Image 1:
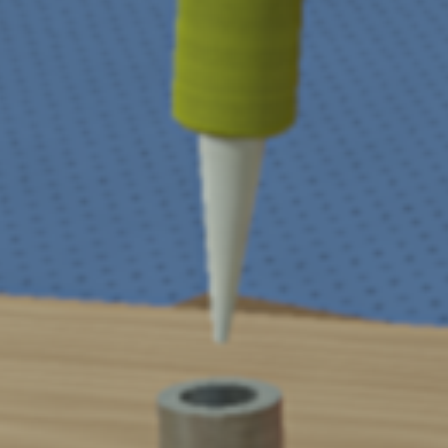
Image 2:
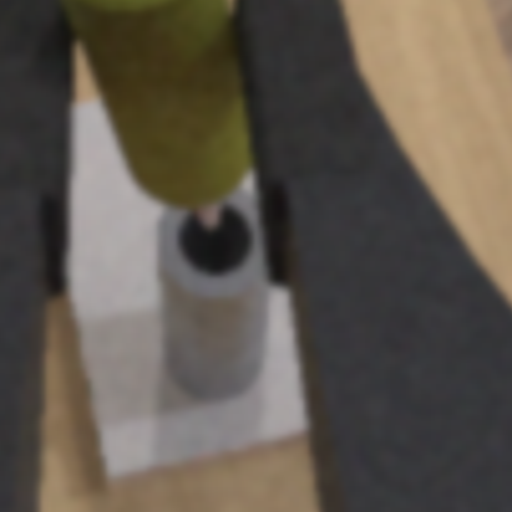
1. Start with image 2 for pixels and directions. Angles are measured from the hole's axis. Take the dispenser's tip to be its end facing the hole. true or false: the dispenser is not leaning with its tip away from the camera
false

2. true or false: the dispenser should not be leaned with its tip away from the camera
true

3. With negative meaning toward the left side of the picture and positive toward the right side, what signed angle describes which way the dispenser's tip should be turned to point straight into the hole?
-5°

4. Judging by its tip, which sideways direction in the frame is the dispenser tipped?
Right

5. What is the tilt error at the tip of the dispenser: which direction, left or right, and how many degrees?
Right, 5°
